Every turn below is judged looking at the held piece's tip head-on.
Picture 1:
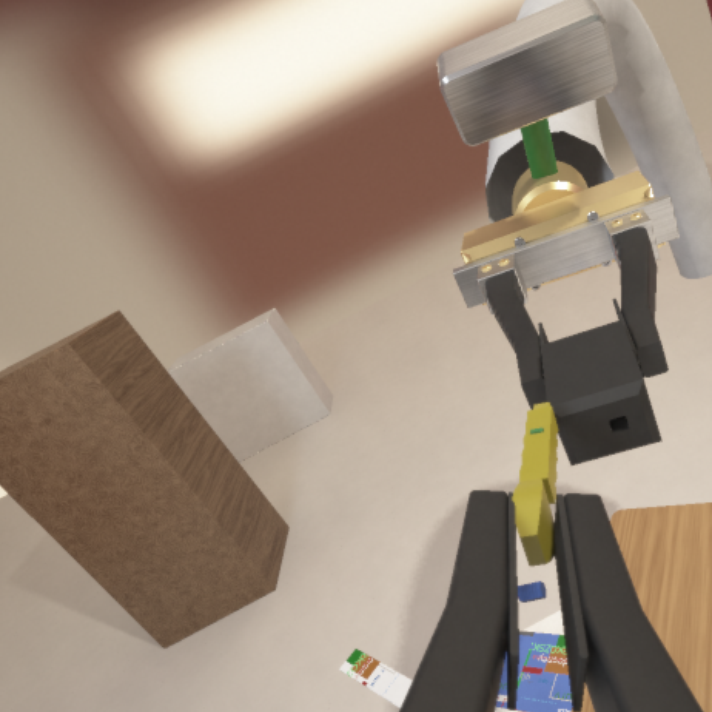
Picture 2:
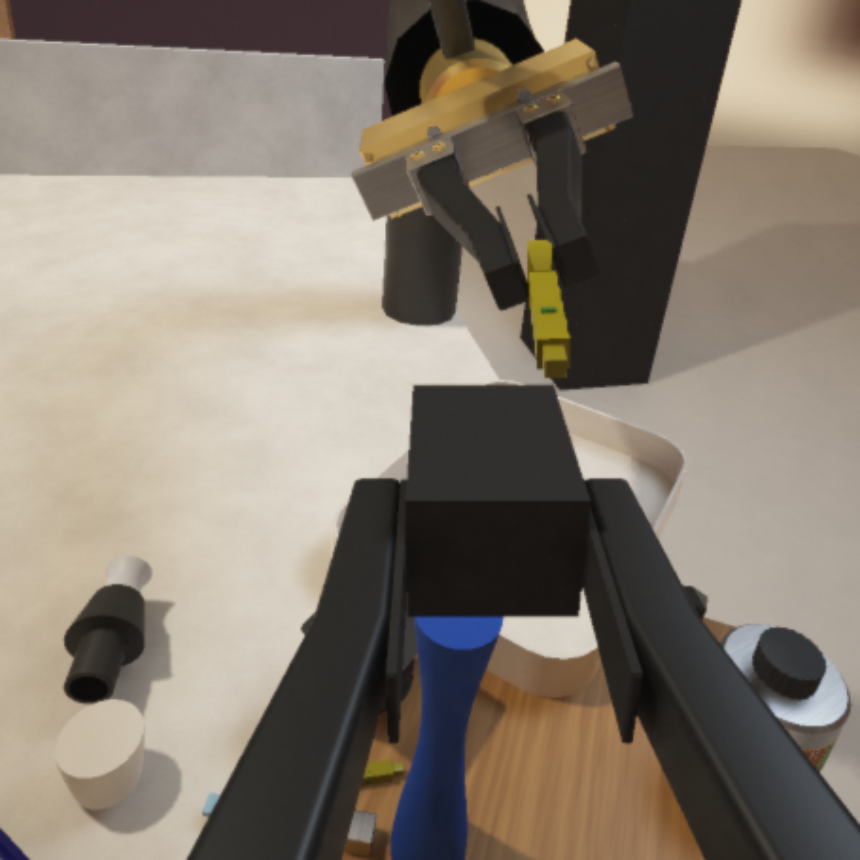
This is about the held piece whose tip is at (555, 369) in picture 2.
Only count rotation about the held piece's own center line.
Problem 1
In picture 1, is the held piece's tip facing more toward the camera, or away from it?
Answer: Away

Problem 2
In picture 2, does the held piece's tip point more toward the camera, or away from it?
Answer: Toward

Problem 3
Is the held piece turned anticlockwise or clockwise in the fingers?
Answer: Clockwise

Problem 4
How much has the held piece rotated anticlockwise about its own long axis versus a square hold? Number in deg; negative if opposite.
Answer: -17.6
